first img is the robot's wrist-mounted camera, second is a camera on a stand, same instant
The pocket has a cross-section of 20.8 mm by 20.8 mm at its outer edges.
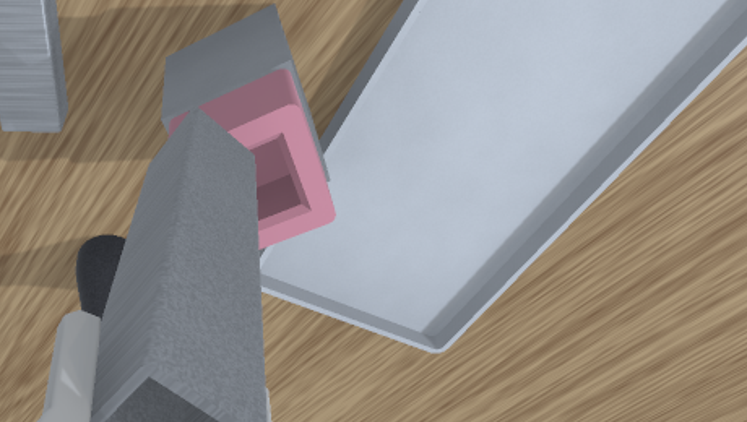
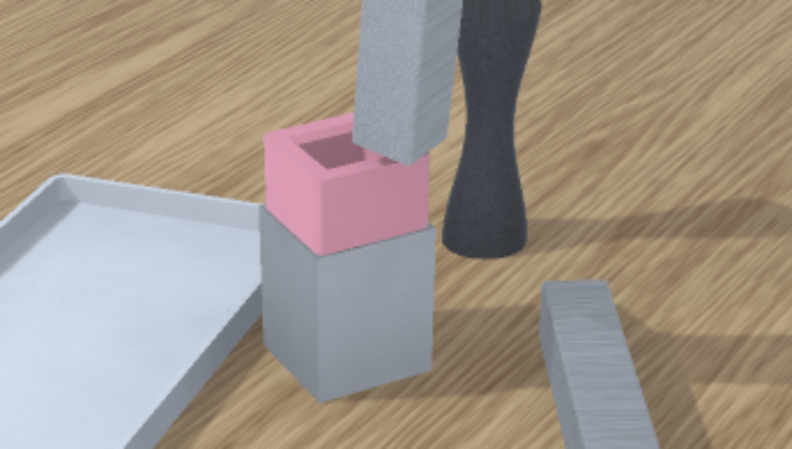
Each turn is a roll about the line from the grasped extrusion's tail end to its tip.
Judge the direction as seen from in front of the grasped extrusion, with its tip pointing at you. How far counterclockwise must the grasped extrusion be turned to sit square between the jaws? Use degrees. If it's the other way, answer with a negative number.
-8.7
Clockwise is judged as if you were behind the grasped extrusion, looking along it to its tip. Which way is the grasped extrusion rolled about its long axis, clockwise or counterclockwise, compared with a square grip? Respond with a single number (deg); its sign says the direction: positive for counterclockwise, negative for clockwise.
-8.7
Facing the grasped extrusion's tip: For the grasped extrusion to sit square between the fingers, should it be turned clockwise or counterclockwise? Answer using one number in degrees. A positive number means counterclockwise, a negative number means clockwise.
-8.7
